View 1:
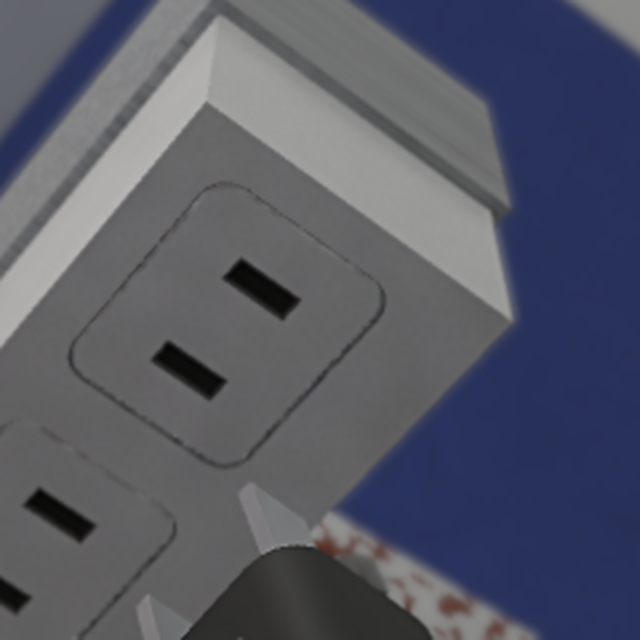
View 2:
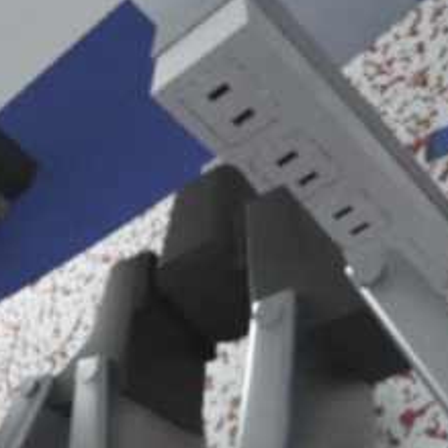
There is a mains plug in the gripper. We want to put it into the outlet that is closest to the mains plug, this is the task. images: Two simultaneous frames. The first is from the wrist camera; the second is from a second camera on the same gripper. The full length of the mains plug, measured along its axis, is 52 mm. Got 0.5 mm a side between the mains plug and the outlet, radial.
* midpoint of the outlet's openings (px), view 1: x=225, y=330
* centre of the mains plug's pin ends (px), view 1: x=219, y=561
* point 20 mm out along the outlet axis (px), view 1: x=214, y=442
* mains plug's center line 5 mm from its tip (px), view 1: x=232, y=596
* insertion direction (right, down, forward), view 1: [0.05, -0.34, 0.94]
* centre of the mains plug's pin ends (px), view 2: x=227, y=180
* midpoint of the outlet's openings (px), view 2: x=231, y=105
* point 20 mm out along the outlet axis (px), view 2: x=232, y=141
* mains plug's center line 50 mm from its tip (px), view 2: x=222, y=294
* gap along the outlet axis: 40 mm
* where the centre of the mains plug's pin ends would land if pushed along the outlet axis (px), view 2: x=225, y=99
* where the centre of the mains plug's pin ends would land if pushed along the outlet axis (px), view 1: x=240, y=312
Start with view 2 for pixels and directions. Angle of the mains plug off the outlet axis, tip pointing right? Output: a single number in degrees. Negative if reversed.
1
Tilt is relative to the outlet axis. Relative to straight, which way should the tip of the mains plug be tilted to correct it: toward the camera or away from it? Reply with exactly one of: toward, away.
toward
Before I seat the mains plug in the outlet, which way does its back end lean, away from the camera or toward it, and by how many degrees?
Toward the camera, by 15 degrees.
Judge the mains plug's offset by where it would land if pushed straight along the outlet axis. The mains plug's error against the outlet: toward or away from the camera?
Toward
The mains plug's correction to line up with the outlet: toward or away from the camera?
Away
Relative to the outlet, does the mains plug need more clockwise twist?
No.
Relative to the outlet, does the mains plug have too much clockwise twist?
Yes.
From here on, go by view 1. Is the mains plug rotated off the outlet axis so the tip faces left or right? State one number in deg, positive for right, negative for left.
-14
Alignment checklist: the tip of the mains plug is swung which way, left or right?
left
